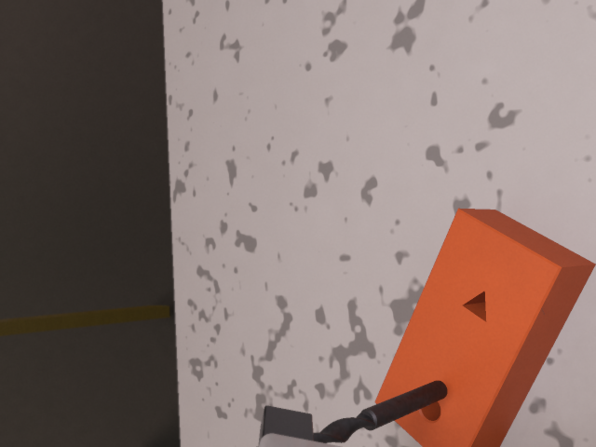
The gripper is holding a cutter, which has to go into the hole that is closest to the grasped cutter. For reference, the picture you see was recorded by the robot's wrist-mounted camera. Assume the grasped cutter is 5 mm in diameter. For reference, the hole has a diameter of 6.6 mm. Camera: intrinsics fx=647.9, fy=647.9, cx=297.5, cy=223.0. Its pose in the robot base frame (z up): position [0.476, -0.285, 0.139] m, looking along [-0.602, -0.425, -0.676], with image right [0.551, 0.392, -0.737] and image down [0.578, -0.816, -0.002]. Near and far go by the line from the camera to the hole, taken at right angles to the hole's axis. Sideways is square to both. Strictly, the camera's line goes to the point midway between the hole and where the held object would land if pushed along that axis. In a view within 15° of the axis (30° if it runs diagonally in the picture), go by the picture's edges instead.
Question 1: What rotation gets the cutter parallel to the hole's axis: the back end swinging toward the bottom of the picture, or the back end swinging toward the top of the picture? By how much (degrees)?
Up, 4 degrees
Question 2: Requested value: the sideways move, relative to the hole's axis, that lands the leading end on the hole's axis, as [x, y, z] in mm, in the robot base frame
[0.0, -8.1, 0.0]
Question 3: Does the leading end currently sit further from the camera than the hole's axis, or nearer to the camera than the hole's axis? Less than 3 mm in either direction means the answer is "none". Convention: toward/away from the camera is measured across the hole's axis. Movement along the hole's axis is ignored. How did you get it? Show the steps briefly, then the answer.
Leading end at (440, 389), hole at (429, 409)
Gap along the axis ≈ 1.7 mm
Pushed straight in, it lands at (443, 388)
Its miss has a component of 20.4 px nearer to the camera
Scale that way ≈ 2.92 px/mm
Offset = 20.4 / 2.92 = 7.0 mm
Answer: Nearer
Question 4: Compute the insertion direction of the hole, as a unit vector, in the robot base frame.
[0.00, 0.00, -1.00]
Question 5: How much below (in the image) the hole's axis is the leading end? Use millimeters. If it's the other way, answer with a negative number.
-4.1
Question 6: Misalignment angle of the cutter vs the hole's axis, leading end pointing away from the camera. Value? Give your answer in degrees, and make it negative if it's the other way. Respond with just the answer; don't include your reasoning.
3
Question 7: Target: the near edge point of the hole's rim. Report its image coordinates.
(438, 406)
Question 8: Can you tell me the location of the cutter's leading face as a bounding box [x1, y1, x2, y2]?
[433, 381, 446, 396]
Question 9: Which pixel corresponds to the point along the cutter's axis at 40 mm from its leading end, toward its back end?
(345, 429)
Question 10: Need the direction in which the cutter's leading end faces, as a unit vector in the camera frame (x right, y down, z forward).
[0.69, -0.04, 0.73]
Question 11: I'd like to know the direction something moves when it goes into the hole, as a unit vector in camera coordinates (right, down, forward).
[0.74, 0.00, 0.68]
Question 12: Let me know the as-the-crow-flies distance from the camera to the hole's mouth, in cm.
18.8 cm
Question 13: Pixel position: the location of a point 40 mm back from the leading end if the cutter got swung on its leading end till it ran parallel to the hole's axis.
(335, 419)
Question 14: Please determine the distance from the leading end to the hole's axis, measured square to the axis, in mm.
8.1 mm
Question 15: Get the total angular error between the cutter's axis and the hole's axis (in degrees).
5 degrees
